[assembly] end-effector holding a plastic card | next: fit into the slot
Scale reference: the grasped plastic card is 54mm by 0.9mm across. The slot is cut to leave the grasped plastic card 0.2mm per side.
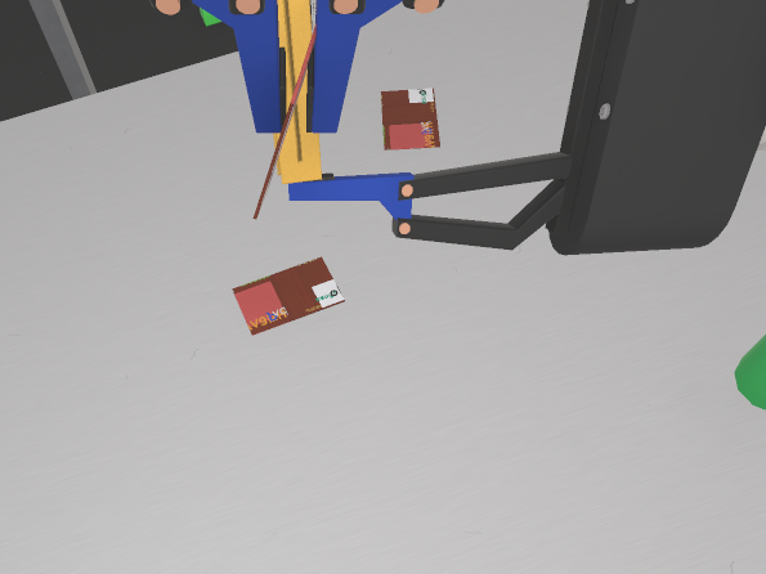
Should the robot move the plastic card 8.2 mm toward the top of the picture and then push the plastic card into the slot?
Not yet. Swing the plastic card's tail end 2 degrees to the right and 3 degrees toward the bottom of the picture, pivoting on its tip. Roll it 27 degrees anticlockwise, as seen from its tail end. Then make that move, and slide it straight in.
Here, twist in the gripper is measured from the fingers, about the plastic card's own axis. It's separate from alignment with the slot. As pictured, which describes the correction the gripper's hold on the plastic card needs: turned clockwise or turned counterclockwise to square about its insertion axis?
It needs to be turned counterclockwise.
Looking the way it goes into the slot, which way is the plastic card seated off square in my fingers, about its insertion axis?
Clockwise
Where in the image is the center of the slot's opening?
(292, 76)
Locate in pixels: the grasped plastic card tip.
(294, 104)
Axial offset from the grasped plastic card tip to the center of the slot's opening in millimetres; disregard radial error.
Can't tell exactly from nearly end-on: roughly 0 to 22 mm. A look from the side would help.
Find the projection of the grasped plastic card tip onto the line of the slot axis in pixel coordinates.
(293, 77)
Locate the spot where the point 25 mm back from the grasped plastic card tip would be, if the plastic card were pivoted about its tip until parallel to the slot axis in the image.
(297, 108)
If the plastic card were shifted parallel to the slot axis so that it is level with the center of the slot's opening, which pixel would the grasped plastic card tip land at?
(293, 103)
